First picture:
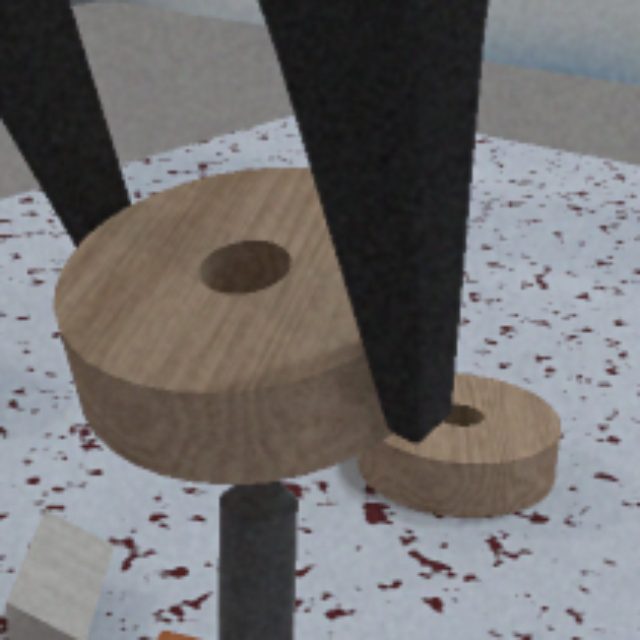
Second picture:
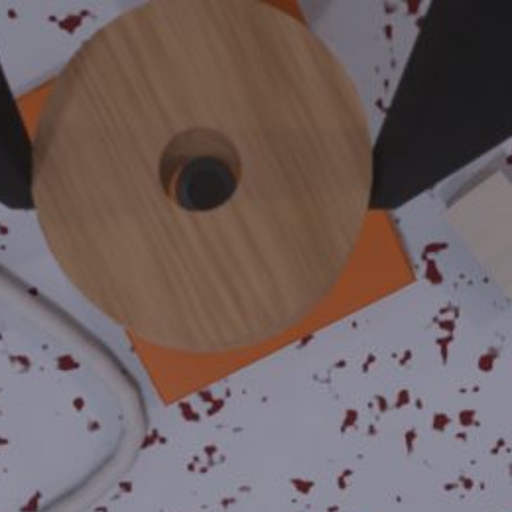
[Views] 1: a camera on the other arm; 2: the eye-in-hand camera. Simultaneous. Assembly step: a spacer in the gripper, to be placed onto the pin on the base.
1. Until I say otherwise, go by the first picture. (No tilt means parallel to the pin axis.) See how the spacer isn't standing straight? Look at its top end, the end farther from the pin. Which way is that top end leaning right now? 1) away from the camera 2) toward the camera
2

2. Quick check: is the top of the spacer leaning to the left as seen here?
Yes.

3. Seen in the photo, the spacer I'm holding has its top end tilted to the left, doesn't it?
Yes

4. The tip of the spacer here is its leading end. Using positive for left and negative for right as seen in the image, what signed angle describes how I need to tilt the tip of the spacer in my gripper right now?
9°
